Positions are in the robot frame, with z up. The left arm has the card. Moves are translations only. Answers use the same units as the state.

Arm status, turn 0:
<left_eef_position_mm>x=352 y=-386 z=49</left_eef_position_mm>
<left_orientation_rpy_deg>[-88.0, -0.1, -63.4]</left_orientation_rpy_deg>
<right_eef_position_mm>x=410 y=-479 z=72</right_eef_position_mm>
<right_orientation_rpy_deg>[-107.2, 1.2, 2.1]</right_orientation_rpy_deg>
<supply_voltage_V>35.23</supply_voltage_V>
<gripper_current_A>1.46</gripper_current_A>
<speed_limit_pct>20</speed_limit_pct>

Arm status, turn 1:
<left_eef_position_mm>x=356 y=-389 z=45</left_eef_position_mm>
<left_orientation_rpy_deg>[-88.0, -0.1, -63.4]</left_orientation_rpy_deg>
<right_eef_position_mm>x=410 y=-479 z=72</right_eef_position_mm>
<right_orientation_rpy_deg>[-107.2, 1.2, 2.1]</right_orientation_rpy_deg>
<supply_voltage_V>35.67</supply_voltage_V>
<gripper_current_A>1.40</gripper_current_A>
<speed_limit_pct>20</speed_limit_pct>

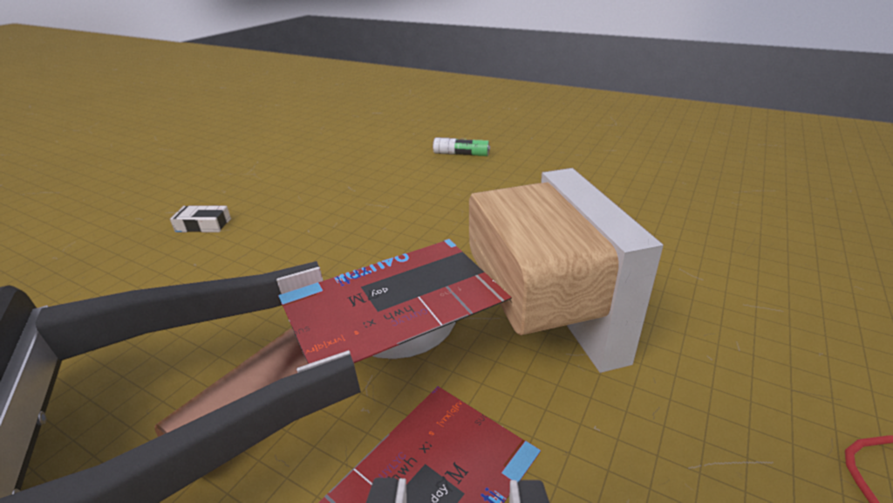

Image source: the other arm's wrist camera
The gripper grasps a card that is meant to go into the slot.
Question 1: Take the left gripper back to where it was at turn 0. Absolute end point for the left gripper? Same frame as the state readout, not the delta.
x=352 y=-386 z=49

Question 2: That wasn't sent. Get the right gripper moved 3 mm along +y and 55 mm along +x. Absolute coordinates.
x=465 y=-476 z=72
